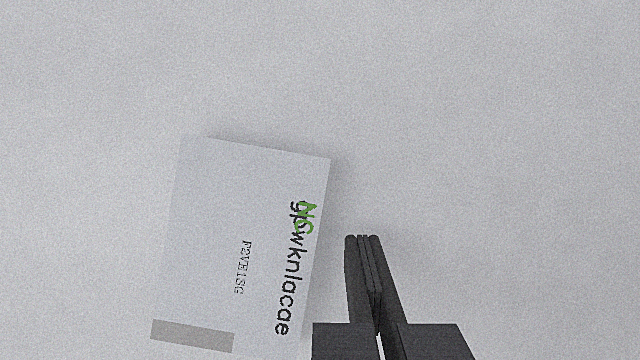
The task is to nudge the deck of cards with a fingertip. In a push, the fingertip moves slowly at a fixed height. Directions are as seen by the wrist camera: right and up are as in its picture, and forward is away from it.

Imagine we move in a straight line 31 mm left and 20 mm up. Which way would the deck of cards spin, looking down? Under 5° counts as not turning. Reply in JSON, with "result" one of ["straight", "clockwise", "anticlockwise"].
{"result": "anticlockwise"}

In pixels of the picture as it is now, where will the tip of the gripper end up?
[283, 204]

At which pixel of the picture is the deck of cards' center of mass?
[244, 244]
